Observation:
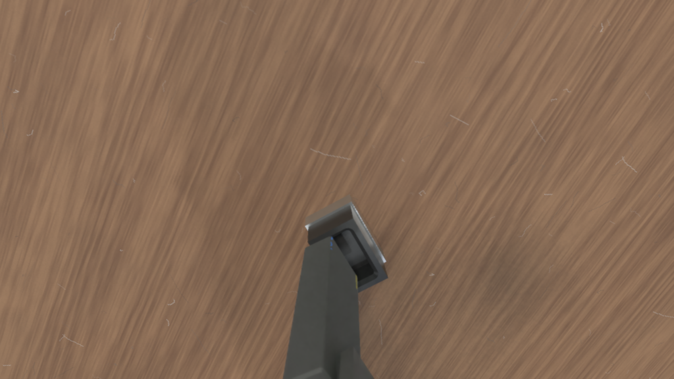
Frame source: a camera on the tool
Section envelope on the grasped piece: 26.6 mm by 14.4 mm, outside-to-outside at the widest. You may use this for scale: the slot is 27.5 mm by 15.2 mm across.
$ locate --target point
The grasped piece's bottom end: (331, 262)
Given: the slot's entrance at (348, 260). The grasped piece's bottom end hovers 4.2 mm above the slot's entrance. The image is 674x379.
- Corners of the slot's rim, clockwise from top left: (320, 245), (349, 230), (375, 275), (348, 288)
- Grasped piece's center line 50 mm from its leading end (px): (327, 340)
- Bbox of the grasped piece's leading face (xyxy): [306, 236, 355, 286]
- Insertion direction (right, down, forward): [-0.04, -0.32, 0.94]
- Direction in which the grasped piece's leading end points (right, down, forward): [0.02, -0.40, 0.91]
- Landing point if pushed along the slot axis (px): (331, 258)

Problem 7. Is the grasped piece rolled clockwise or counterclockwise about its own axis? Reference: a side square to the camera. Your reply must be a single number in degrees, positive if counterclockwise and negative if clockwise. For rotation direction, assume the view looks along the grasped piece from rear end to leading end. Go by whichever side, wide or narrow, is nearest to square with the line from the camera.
+32

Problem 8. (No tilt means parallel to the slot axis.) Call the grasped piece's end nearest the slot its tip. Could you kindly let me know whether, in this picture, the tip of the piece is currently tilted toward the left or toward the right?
The tip is tilted toward the right.

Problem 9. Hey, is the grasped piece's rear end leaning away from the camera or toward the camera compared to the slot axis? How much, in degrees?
Away, 4°

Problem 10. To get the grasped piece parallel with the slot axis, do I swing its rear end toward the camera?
Yes

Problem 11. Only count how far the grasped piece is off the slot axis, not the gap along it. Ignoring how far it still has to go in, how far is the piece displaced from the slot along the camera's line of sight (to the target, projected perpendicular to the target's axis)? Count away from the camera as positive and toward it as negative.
-2 mm

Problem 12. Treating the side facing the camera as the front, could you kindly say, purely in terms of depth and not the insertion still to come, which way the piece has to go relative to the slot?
Toward the back
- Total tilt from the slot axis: 6°
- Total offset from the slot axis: 9 mm
